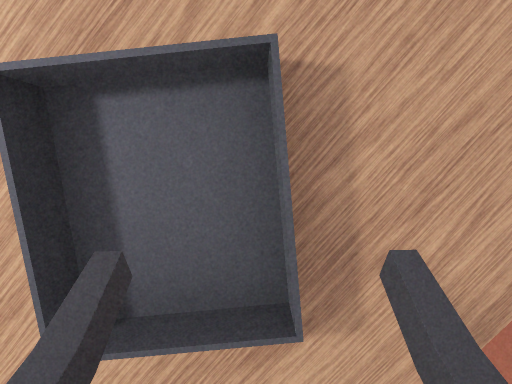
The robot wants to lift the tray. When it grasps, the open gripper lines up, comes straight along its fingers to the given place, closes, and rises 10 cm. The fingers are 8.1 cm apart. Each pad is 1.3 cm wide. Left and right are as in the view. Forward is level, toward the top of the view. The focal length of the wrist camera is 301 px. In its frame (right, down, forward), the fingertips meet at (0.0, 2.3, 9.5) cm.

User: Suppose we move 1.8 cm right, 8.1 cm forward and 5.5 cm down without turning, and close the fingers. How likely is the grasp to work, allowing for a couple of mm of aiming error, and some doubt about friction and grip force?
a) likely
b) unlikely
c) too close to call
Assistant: b

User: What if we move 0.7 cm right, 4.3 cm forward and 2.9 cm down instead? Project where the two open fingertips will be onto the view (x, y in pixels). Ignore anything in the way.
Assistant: (169, 131) and (377, 130)

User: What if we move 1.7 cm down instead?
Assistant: (146, 247) and (364, 246)
